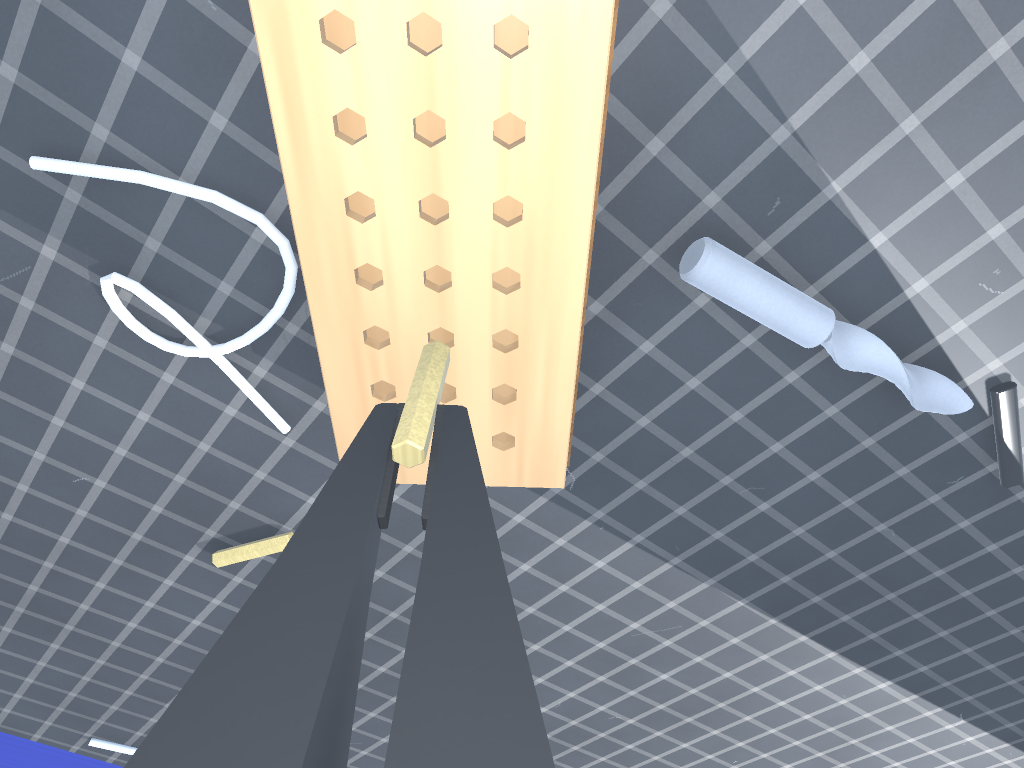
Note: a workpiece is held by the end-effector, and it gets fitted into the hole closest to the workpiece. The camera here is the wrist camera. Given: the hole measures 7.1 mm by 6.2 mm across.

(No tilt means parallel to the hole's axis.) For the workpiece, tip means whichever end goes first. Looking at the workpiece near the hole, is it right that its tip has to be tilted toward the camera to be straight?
Yes
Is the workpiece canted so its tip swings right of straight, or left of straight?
Right
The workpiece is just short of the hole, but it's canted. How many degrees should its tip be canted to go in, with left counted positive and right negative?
+3°
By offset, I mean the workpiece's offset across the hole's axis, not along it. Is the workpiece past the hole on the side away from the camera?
No
